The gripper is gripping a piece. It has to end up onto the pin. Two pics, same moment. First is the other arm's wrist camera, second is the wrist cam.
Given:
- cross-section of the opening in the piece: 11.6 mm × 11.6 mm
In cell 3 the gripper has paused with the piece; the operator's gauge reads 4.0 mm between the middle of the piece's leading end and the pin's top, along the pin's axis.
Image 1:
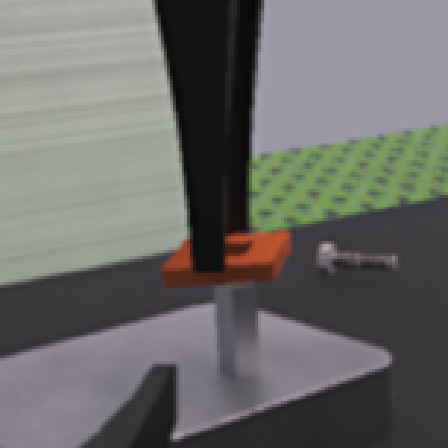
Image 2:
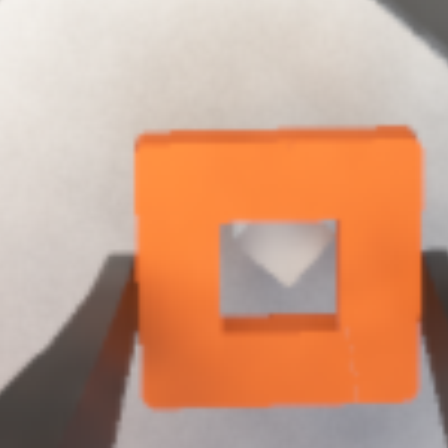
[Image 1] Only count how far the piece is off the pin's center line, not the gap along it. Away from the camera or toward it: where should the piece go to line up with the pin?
Toward it

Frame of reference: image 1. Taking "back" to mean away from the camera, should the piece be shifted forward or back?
forward

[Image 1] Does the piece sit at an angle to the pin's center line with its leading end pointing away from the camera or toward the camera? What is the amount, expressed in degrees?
Away, 1.5°

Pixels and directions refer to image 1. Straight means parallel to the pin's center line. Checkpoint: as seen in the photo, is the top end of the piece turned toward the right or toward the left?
left

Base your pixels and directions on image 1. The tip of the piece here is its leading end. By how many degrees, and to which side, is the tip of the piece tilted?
3.8° to the right

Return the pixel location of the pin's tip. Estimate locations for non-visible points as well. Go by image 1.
(234, 284)

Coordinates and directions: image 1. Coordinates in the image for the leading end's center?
(229, 268)

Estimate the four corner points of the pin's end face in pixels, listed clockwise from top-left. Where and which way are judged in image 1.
(213, 284), (237, 278), (255, 283), (231, 290)

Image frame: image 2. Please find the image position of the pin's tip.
(284, 238)

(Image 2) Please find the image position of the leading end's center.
(277, 260)

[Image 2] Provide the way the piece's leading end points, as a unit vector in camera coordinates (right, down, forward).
[-0.05, -0.23, 0.97]

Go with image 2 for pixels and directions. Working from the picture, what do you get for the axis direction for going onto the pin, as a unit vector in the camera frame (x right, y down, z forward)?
[-0.01, -0.17, 0.99]

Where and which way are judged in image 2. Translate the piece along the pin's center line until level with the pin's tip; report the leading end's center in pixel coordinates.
(276, 249)

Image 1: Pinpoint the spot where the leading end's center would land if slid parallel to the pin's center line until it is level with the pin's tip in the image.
(230, 283)

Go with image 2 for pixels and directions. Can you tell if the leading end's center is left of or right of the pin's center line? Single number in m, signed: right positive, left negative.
-0.0009

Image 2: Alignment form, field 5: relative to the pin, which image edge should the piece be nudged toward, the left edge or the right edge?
Right edge

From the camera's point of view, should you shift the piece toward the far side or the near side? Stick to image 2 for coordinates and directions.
The near side

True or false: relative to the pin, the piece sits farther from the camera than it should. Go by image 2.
True
